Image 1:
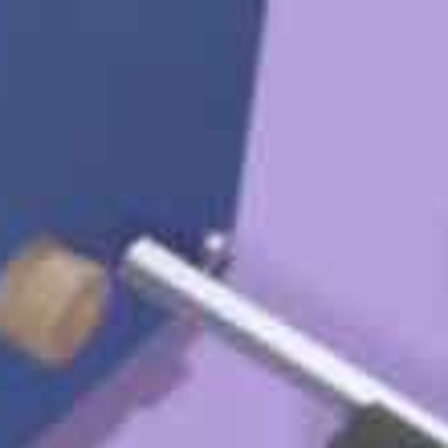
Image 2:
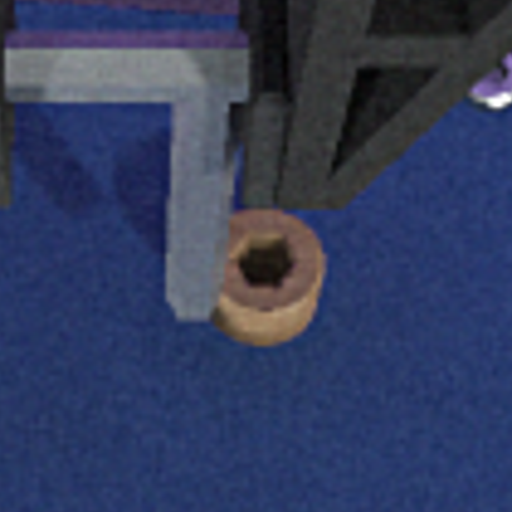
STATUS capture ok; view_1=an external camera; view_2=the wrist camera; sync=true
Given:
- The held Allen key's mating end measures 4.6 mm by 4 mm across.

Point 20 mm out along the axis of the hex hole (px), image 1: [253, 430]
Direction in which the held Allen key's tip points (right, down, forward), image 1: [-0.73, -0.53, 0.43]
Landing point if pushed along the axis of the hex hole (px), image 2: [192, 304]
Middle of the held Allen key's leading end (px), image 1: [132, 258]

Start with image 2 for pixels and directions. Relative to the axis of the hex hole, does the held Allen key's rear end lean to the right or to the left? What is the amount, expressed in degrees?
0 degrees
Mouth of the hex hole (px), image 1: [77, 319]
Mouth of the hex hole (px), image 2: [264, 259]
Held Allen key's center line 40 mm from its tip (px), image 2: [212, 49]
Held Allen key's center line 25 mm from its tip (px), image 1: [355, 398]
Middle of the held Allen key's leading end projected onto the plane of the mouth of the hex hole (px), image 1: [120, 251]
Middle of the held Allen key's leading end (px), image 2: [193, 297]

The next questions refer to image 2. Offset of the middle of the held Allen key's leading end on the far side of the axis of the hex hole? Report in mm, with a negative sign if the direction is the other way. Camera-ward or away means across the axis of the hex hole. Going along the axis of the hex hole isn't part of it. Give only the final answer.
-4.8
